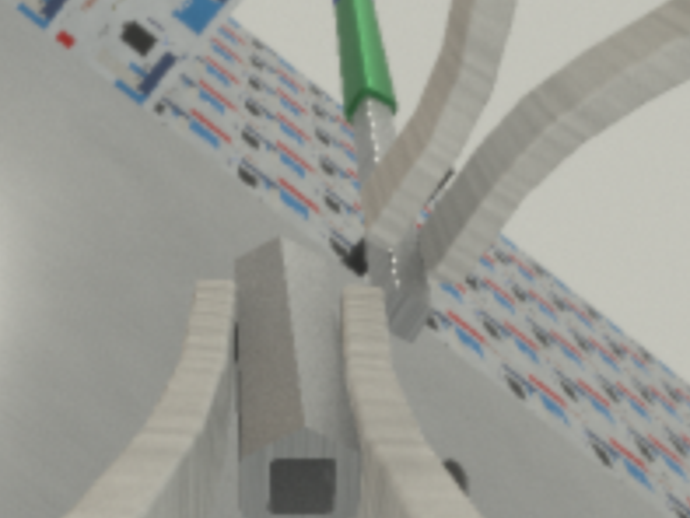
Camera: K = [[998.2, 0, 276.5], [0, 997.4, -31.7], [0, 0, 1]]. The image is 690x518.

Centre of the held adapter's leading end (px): [278, 280]
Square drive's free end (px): [403, 316]
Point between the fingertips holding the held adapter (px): [287, 325]
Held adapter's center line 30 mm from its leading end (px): [296, 433]
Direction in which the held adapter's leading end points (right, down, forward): [-0.06, -0.25, 0.97]
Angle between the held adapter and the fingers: 6°
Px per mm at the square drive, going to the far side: 6.4
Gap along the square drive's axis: 0.8 mm
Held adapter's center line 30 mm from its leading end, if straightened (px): [270, 429]
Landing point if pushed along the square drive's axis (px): [278, 277]
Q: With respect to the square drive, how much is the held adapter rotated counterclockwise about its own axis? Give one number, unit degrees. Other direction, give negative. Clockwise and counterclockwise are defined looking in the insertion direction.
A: +27
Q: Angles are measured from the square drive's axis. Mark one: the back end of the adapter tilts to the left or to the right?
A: right
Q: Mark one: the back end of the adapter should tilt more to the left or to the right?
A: left
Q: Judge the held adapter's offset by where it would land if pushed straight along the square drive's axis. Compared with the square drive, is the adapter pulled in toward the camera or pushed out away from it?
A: Pulled in
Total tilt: 6°
